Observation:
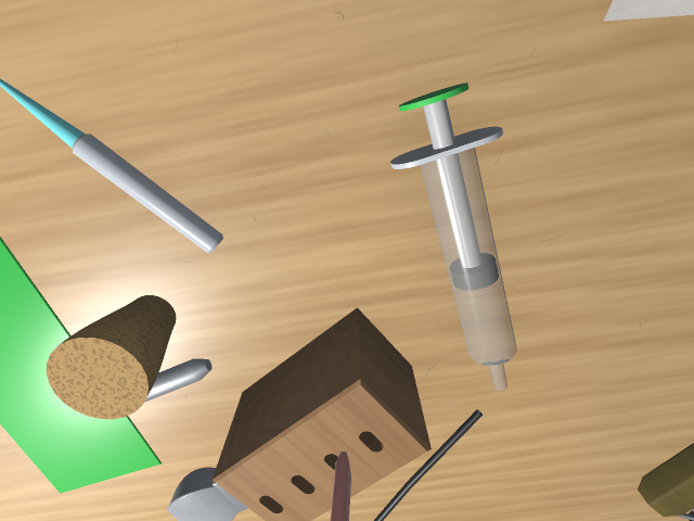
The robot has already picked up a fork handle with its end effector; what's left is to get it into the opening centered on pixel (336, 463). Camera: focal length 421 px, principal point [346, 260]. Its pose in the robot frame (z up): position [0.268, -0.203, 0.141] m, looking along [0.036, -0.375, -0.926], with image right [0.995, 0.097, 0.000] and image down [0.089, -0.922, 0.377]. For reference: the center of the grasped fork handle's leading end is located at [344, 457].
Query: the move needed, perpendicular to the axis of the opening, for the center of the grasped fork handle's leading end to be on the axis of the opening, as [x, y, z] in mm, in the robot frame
[-1.6, -10.9, 0.0]
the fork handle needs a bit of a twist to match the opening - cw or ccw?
ccw
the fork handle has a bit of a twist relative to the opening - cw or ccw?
cw
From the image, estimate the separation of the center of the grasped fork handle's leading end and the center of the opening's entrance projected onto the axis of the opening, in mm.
8
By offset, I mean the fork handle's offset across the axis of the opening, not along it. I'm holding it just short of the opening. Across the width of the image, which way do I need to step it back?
To the left.
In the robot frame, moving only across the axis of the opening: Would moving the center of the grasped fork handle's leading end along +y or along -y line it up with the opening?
-y
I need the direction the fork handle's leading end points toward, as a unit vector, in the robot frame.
[0.06, 0.02, -1.00]
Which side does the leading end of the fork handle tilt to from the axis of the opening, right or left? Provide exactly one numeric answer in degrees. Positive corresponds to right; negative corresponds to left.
3
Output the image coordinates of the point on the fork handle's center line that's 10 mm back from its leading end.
[342, 489]
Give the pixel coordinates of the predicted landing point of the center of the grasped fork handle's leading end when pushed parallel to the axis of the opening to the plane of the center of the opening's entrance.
[344, 437]
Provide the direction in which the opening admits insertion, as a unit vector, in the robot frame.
[0.00, 0.00, -1.00]
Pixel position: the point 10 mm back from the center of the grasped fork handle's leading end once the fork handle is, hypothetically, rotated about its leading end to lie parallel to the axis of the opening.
[344, 488]
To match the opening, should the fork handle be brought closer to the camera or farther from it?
Farther
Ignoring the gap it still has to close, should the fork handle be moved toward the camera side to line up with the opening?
No
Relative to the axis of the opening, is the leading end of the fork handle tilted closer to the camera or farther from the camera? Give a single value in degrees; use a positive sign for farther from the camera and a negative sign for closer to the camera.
-1
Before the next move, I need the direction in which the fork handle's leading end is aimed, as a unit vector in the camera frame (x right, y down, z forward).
[0.06, -0.39, 0.92]
